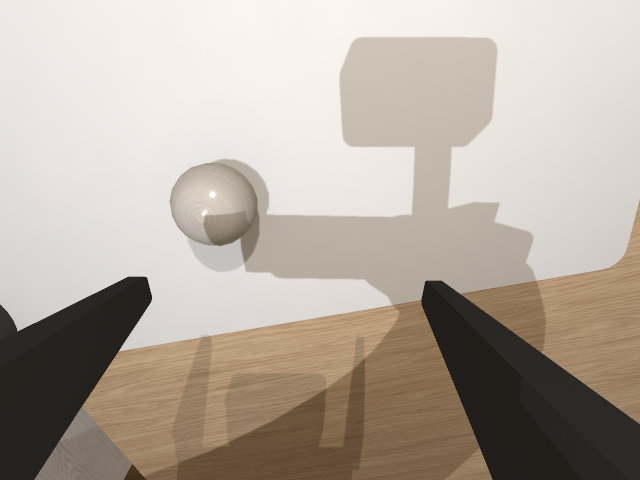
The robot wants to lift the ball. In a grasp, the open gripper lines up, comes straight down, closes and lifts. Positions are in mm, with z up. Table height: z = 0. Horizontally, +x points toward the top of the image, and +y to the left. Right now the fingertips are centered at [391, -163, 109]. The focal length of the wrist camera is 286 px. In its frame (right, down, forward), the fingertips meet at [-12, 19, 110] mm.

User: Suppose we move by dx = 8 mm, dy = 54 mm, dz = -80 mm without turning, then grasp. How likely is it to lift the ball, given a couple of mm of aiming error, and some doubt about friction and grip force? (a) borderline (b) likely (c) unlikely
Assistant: b

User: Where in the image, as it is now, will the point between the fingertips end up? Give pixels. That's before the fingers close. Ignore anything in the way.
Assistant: [212, 207]

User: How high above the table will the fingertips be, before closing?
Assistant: 28 mm

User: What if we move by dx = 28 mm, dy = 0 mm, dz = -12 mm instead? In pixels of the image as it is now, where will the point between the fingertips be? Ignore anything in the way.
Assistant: [287, 210]

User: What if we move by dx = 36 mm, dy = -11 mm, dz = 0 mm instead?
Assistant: [316, 198]

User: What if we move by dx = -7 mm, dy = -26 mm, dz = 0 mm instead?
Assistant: [353, 304]

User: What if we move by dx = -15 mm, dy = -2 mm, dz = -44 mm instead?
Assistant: [300, 267]
